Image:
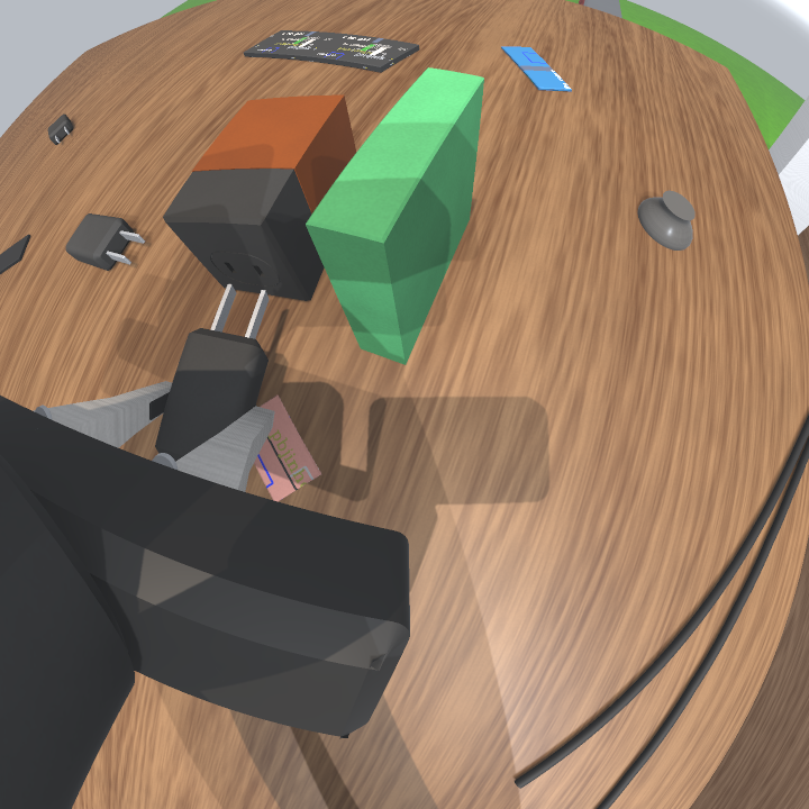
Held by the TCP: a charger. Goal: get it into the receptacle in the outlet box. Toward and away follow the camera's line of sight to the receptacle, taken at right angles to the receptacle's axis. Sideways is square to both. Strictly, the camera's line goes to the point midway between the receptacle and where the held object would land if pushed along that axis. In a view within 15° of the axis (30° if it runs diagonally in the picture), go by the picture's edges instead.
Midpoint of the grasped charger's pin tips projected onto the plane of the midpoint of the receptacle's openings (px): [257, 271]
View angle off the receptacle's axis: 67 deg
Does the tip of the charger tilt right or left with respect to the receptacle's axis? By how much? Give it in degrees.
3 deg left
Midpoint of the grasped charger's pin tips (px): [249, 290]
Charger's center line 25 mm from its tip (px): [225, 358]
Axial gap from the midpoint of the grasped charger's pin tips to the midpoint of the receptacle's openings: 7.7 mm
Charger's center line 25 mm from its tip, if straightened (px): [221, 357]
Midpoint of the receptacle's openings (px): [244, 269]
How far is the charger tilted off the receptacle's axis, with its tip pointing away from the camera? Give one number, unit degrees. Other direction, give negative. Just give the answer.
2
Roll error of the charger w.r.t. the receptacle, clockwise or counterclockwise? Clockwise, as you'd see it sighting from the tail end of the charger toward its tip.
Clockwise
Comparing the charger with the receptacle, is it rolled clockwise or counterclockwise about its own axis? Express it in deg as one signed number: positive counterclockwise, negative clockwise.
-11
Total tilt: 4 deg
